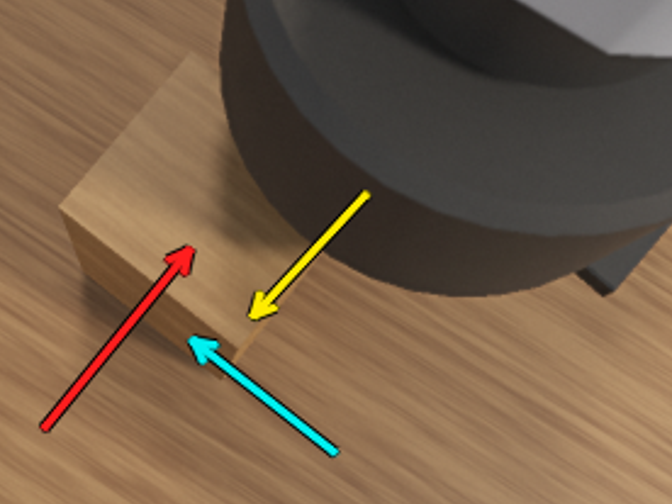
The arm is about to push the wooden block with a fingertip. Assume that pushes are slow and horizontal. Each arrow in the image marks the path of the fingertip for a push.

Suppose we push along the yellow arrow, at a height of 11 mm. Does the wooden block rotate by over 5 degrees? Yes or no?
Yes
